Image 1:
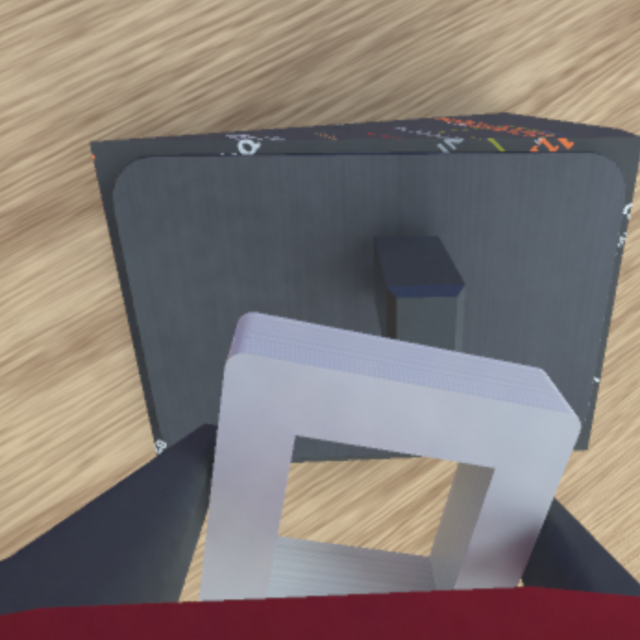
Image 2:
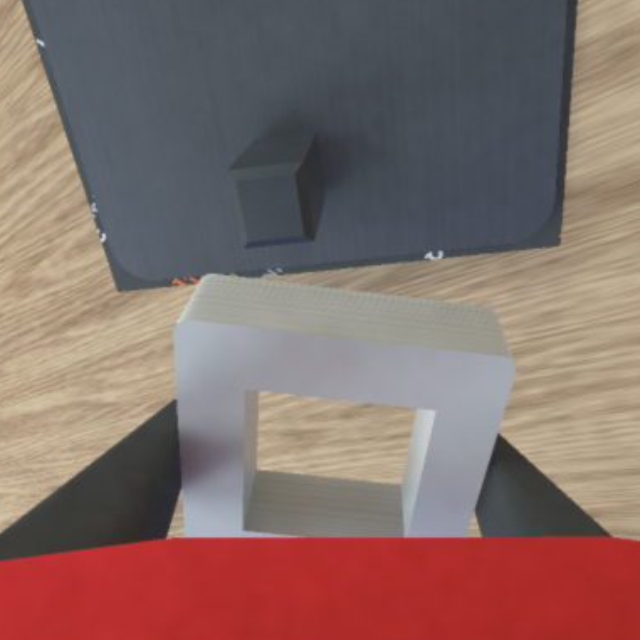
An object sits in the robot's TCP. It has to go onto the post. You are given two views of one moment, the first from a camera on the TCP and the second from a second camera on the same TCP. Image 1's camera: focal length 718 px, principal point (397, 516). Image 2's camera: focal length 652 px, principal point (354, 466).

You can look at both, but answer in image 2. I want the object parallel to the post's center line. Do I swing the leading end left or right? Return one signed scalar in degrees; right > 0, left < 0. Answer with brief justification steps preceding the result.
Leading end at (336, 416)
10 mm back along its center line: (333, 461)
If it were straight, that would be at (332, 458)
The difference has a component of 1.0 px right
At about 8.2 px/mm, that's 1.0 / 8.2 = 0.1 mm
Its rear end leans asin(0.1 / 10) = 1° that way, so its leading end points left
So: 1

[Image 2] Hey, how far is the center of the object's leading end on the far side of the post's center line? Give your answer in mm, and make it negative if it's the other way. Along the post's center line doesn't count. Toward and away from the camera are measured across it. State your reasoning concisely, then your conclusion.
Image 2: leading end at (336, 416), post at (270, 209)
Image 1: leading end at (369, 477), post at (426, 327)
Let g be the gap along the axis, d the offset away from image 2's camera, and s the offset to the right in image 2
s ≈ 19.6 mm
In image 2 it looks 18.4 mm out along the axis: 0.27 g + 0.94 d - 0.22 s = 18.4
In image 1 it looks 14.4 mm out along the axis: 0.36 g - 0.66 d - 0.66 s = 14.4
Solving: g = 78.8 mm, d = 1.5 mm
So: 1.5

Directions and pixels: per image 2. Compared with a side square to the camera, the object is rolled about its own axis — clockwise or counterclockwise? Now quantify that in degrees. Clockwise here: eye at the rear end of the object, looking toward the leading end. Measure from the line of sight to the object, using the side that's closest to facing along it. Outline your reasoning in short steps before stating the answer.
Across its leading end, its midline runs from (202, 401) to (467, 430)
Square to the camera, that would run from (202, 405) to (468, 426)
So it's rolled about 2° clockwise
So: clockwise, 2°

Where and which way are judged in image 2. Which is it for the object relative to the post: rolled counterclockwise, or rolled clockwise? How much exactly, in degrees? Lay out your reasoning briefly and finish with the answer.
Across its leading end, its midline runs from (202, 401) to (467, 430)
Matched to the post, that would run from (206, 427) to (470, 405)
So it's rolled about 13° clockwise
So: clockwise, 13°

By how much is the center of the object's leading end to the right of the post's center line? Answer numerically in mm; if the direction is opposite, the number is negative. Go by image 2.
19.6

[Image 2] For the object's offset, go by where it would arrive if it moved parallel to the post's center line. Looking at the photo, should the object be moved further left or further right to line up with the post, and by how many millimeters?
Further left, 19.6 mm

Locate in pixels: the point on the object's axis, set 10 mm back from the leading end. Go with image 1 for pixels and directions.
(374, 522)

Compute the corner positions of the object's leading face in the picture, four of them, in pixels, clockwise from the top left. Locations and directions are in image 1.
(239, 308), (551, 369), (466, 605), (208, 573)

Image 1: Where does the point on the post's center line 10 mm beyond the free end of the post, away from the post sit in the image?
(432, 343)

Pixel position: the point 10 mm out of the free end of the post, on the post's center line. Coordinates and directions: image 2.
(264, 221)

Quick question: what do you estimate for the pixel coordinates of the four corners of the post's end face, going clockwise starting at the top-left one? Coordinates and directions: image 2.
(235, 181), (294, 174), (304, 235), (247, 242)

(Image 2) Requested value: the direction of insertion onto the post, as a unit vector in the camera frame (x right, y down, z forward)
[0.02, -0.58, 0.82]

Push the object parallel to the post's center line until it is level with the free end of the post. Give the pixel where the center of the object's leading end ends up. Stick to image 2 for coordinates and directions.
(351, 243)

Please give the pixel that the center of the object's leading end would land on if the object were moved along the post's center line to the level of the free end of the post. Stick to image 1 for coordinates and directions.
(346, 285)
